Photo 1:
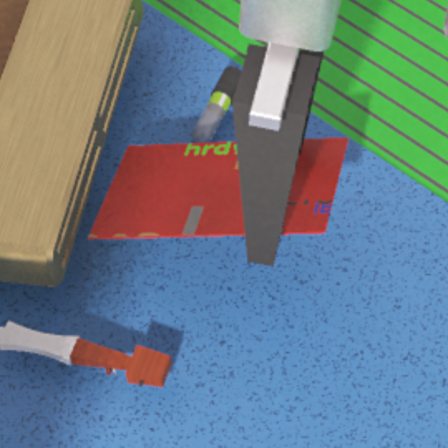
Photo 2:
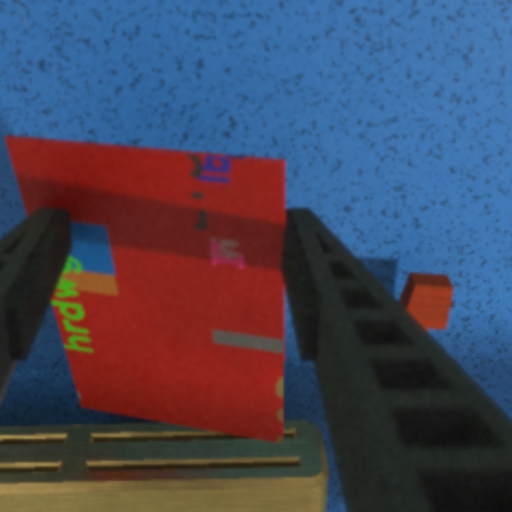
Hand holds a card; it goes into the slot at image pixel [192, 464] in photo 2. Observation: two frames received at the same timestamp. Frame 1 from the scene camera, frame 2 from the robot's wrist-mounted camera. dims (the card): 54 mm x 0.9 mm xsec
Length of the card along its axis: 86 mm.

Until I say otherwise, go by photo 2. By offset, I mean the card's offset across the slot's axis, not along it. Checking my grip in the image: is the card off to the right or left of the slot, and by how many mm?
Left, 2.9 mm
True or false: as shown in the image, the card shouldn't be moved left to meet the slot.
True
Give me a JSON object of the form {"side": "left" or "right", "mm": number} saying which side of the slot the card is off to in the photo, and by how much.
{"side": "left", "mm": 2.9}
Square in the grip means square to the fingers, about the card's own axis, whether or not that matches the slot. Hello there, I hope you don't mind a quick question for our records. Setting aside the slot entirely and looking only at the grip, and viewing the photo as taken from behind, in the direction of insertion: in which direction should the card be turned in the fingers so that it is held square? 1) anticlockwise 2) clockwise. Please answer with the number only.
1
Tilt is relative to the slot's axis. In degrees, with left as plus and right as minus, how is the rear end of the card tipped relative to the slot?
+3°
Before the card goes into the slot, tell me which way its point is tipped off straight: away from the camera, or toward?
Away
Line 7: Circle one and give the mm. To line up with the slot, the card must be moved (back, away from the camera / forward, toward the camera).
Forward, toward the camera, 4.4 mm
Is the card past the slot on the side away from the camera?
Yes
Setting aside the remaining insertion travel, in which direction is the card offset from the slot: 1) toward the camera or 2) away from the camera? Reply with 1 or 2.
2
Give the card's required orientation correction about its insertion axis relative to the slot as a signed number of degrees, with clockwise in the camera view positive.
-15°
